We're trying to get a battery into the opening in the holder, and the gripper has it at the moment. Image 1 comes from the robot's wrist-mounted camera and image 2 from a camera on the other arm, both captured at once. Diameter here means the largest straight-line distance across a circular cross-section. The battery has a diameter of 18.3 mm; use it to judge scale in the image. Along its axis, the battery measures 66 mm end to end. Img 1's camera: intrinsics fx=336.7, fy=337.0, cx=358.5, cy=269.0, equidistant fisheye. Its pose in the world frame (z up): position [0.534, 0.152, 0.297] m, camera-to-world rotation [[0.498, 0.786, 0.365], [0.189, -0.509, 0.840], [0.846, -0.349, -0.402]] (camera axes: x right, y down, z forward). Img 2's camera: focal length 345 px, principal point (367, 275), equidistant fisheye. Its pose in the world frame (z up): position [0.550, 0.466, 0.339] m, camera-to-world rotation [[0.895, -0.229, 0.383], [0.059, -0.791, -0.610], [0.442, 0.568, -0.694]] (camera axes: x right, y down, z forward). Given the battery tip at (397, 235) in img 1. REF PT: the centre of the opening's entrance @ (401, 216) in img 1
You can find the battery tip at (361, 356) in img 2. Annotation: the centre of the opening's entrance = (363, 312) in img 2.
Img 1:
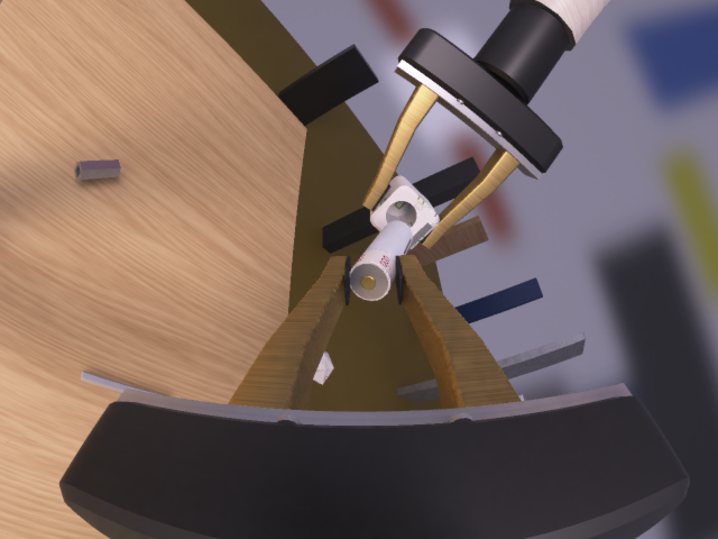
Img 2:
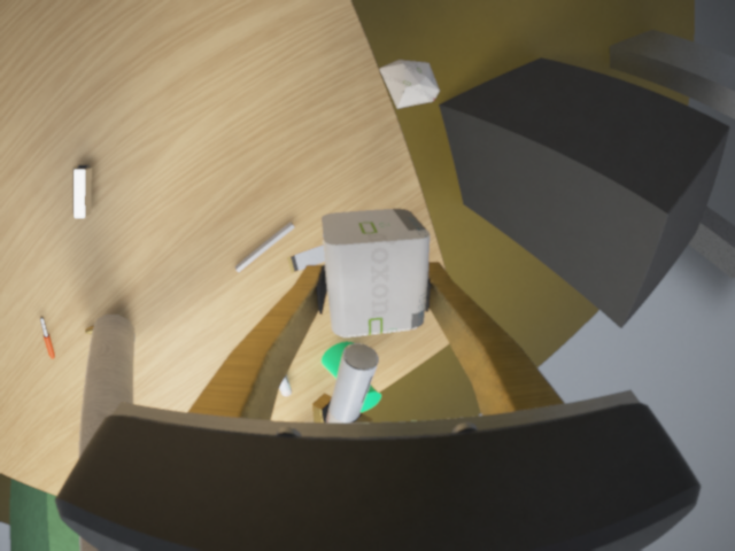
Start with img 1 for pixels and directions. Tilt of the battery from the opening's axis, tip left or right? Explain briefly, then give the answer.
Tip at (397, 235)
50 mm back along its center line: (377, 268)
If it were straight, that would be at (405, 273)
The difference has a component of 26.0 px left
At about 2.19 px/mm, that's 26.0 / 2.19 = 11.9 mm
Its rear end leans asin(11.9 / 50) = 14° that way, so its tip points right
Answer: right
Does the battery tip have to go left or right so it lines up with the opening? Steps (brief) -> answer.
Tip at (397, 235), opening at (401, 216)
Gap along the axis ≈ 29.8 mm
Pushed straight in, it lands at (394, 220)
Its miss has a component of 8.1 px left
Scale that way ≈ 1.48 px/mm
Offset = 8.1 / 1.48 = 5.5 mm
Answer: right
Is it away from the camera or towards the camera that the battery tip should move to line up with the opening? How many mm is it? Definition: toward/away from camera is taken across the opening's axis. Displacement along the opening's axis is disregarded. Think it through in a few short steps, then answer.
Img 1: tip at (397, 235), opening at (401, 216)
Img 2: tip at (361, 356), opening at (363, 312)
Let g be the gap along the axis, d the offset away from img 1's camera, and s the offset to the right in img 1
s ≈ -5.4 mm
In img 1 it looks 10.3 mm out along the axis: 0.3 g + 0.95 d + 0.04 s = 10.3
In img 2 it looks 21.6 mm out along the axis: 0.83 g - 0.35 d + 0.44 s = 21.6
Solving: g = 29.6 mm, d = 1.7 mm
Answer: 1.7 mm towards
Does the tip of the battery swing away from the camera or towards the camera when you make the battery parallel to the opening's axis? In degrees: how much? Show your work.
Tip at (397, 235)
50 mm back along its center line: (377, 268)
If it were straight, that would be at (405, 273)
The difference has a component of 10.0 px towards the camera
At about 1.97 px/mm, that's 10.0 / 1.97 = 5.1 mm
Its rear end leans asin(5.1 / 50) = 6° that way, so its tip points away from the camera
Answer: 6° towards
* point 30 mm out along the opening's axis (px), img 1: (405, 230)
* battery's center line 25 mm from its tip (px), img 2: (352, 385)
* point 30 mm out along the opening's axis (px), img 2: (365, 363)
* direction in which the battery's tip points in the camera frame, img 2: [0.21, -0.80, -0.56]
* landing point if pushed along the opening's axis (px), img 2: (358, 306)
